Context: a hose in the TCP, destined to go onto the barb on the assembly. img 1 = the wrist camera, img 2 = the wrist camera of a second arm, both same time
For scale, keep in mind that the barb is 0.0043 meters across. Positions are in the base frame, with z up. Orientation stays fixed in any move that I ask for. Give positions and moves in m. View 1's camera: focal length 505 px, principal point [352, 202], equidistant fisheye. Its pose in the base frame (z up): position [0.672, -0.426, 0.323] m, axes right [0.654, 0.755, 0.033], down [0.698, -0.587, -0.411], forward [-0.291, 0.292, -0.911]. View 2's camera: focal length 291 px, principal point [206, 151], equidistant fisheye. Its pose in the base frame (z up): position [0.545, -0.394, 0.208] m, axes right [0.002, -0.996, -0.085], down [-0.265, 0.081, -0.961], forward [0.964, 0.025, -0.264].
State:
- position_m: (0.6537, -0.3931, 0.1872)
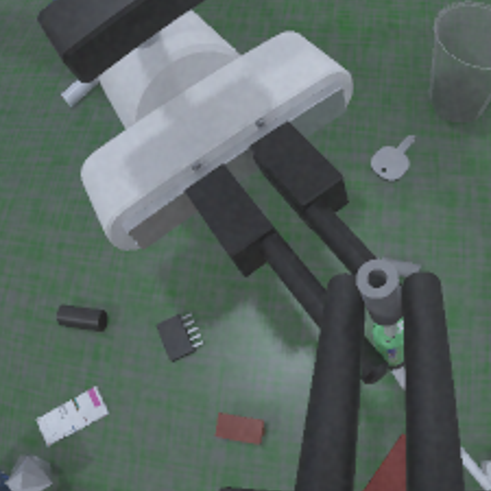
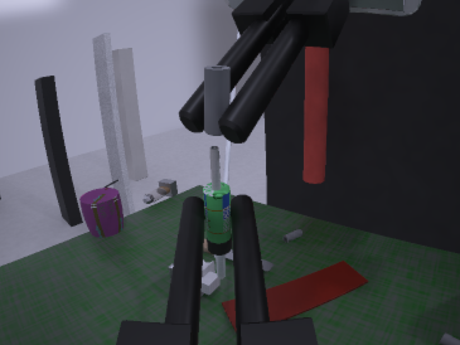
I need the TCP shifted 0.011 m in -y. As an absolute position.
(0.6537, -0.4041, 0.1872)

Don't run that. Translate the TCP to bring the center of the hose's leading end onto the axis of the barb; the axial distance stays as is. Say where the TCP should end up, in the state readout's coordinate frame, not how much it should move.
(0.6532, -0.3917, 0.1871)
